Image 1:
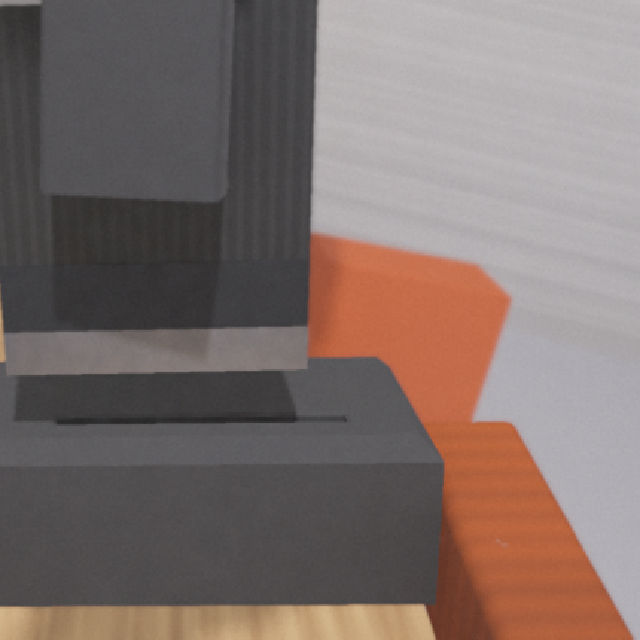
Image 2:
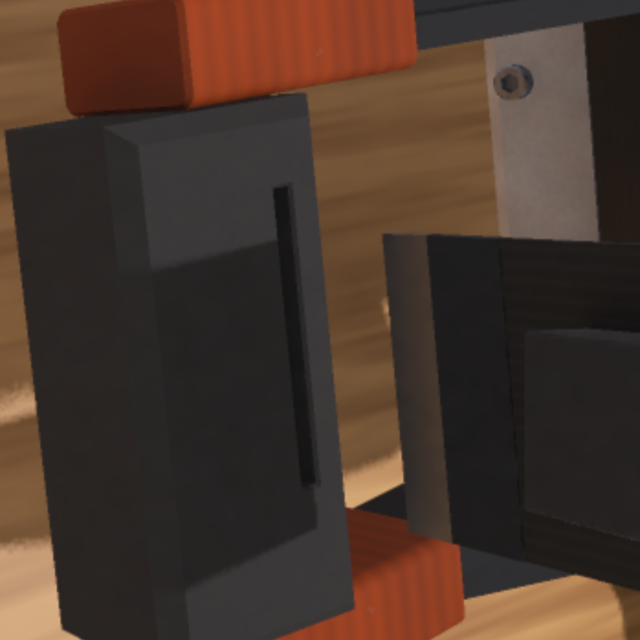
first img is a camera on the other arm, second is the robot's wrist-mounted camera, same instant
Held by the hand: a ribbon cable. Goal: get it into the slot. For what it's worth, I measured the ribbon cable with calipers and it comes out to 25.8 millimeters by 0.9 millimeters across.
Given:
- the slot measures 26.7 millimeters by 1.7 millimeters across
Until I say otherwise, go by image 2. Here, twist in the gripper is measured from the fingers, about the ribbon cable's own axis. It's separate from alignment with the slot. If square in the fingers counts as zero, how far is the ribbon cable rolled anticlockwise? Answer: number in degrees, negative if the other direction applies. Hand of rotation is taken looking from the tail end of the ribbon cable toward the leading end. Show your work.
Across its leading end, its midline runs from (385, 235) to (411, 528)
Square in the fingers, that would run from (401, 233) to (395, 533)
So it's rolled about 9° anticlockwise
So: 9

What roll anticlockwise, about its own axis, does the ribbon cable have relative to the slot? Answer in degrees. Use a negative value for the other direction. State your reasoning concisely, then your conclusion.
Across its leading end, its midline runs from (385, 235) to (411, 528)
Matched to the slot, that would run from (386, 235) to (410, 528)
So it's rolled about 0°
So: 0

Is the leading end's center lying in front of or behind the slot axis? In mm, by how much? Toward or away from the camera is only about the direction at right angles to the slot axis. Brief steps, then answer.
Image 2: leading end at (398, 383), slot at (297, 338)
Image 1: leading end at (156, 370), slot at (200, 418)
Let g be the gap along the axis, d the offset away from image 2's camera, and s the offset downward in image 2
s ≈ 2.3 mm
In image 2 it looks 8.3 mm out along the axis: 0.72 g + 0.69 d - 0.01 s = 8.3
In image 1 it looks 4.1 mm out along the axis: 0.91 g - 0.4 d + 0.12 s = 4.1
Solving: g = 6.5 mm, d = 5.3 mm
So: 5.3 mm behind

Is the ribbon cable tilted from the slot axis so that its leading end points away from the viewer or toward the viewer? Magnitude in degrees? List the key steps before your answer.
If it were straight, the ribbon cable would be seen about 50° from end-on
It's seen about 55° from end-on
Its tail end leans 55 - 50 = 5° away from the viewer, so its leading end points toward the viewer
So: 5° toward

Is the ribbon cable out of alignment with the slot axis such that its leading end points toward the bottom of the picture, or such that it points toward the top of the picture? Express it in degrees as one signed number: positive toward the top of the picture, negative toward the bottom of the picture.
-1
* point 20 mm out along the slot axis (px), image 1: (198, 205)
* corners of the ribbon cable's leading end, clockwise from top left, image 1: (10, 370), (302, 364), (304, 369), (9, 375)
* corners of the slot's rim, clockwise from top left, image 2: (275, 188), (290, 185), (318, 484), (304, 488)
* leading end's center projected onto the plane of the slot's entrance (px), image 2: (337, 372)
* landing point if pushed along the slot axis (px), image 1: (157, 438)

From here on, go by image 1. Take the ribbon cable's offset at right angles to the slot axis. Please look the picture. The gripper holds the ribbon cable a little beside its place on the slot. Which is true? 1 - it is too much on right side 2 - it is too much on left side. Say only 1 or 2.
2

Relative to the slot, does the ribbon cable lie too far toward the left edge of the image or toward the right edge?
It lies too far toward the left edge.
